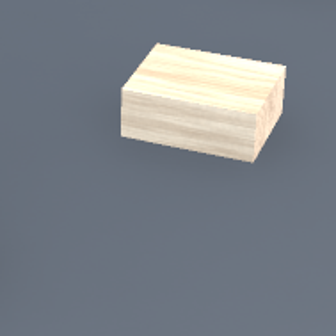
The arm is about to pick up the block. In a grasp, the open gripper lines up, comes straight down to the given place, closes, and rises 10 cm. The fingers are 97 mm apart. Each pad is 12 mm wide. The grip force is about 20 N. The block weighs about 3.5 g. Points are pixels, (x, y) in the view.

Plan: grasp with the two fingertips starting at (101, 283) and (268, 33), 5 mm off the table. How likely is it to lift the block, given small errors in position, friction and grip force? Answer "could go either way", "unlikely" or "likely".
likely
